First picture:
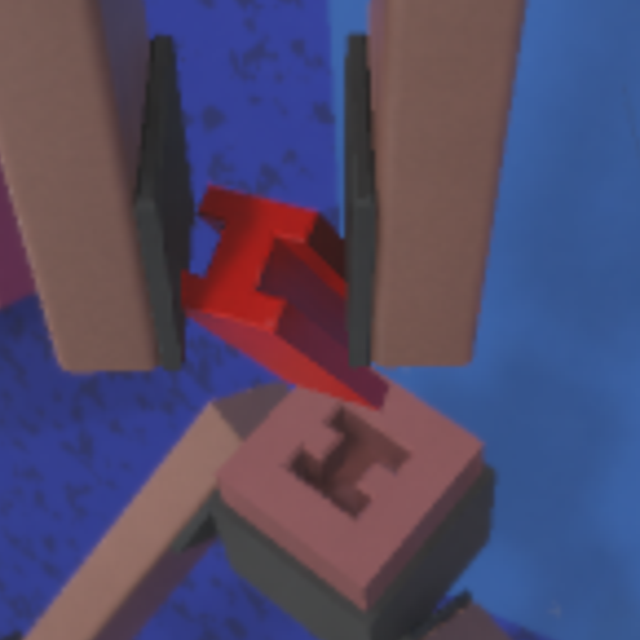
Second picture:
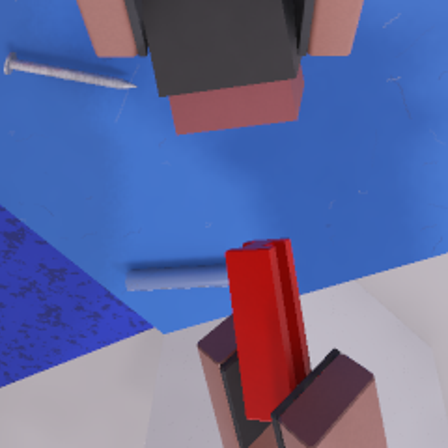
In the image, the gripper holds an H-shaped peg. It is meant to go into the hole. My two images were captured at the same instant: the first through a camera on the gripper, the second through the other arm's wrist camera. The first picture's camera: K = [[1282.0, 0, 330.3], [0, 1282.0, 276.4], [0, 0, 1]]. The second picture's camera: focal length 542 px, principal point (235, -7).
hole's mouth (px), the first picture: (349, 458)
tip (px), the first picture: (352, 349)
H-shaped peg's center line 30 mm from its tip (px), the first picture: (253, 267)
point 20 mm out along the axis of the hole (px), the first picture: (340, 386)
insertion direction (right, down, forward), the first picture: [0.06, 0.56, 0.83]
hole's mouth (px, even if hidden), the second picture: (245, 107)
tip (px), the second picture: (257, 244)
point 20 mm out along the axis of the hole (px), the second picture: (261, 189)
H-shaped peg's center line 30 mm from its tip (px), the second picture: (279, 389)
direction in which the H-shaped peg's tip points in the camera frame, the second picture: [-0.15, -0.95, 0.28]
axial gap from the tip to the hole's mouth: 33.1 mm
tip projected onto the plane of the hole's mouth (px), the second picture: (231, 110)
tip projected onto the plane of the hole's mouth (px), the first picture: (364, 475)

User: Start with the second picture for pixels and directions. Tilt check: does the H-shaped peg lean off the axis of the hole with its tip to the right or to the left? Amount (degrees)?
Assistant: right, 3°

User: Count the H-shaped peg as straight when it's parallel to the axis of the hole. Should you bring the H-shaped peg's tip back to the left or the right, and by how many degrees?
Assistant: The left, 3°

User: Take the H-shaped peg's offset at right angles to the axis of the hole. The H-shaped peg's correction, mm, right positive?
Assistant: 3.3 mm

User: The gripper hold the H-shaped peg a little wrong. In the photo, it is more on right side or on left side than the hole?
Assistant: Left side

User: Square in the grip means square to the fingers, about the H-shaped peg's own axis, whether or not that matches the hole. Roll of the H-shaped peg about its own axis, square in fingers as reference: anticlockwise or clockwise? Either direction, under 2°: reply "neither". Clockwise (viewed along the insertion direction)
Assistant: clockwise

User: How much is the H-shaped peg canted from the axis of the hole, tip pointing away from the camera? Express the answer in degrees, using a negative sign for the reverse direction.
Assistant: 21

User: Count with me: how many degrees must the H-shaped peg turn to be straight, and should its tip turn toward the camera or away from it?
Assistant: 21 degrees, toward the camera.

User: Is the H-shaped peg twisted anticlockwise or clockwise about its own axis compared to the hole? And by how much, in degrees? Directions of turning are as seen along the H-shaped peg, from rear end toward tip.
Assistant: anticlockwise, 16°
